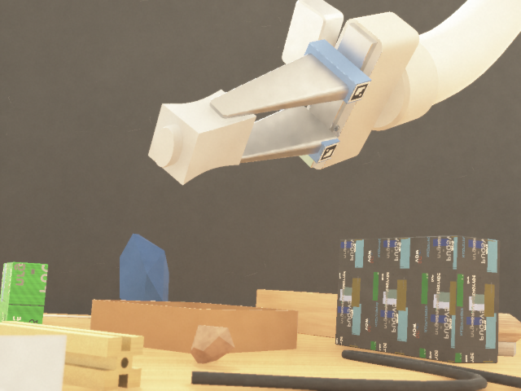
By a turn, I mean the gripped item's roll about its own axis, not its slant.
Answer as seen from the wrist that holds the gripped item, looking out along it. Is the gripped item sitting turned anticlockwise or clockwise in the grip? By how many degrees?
Clockwise, 5 degrees
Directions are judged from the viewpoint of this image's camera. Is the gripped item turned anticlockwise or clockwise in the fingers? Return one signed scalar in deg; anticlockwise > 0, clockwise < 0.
5
